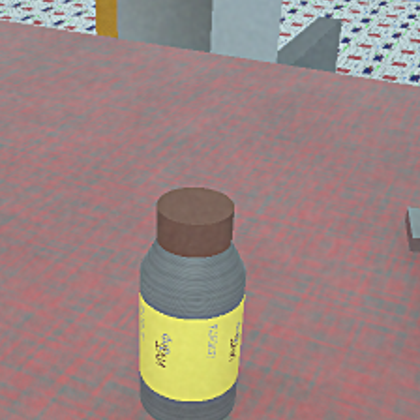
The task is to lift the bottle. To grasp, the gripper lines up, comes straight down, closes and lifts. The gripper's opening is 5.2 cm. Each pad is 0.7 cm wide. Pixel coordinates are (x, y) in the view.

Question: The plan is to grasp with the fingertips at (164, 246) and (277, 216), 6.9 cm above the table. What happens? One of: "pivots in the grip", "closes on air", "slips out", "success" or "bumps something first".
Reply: bumps something first
